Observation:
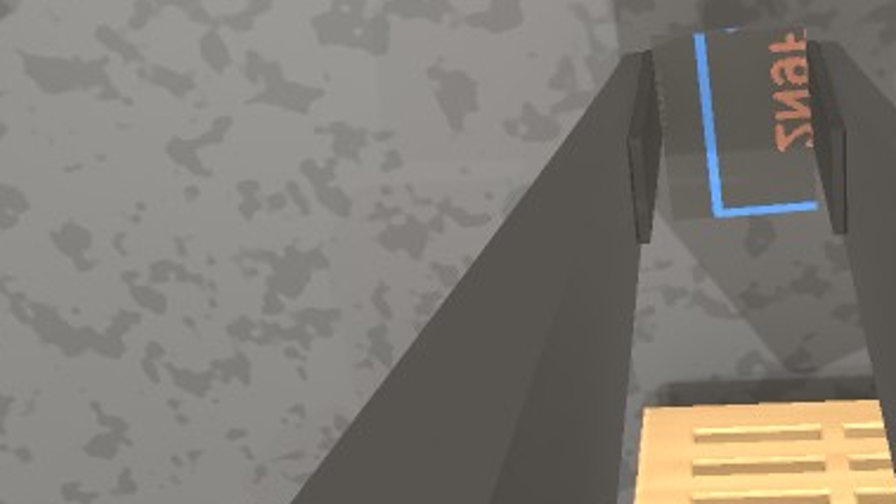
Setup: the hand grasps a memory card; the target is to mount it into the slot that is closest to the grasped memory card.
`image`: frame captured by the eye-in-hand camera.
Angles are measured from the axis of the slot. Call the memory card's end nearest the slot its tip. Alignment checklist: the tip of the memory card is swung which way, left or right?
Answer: right
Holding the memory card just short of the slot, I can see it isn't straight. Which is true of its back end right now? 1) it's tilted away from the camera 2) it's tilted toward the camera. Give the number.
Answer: 1
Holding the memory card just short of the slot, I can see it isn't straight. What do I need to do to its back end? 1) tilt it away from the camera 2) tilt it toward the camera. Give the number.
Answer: 2
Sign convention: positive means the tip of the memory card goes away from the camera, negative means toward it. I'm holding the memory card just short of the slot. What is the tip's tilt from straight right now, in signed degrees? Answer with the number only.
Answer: -3
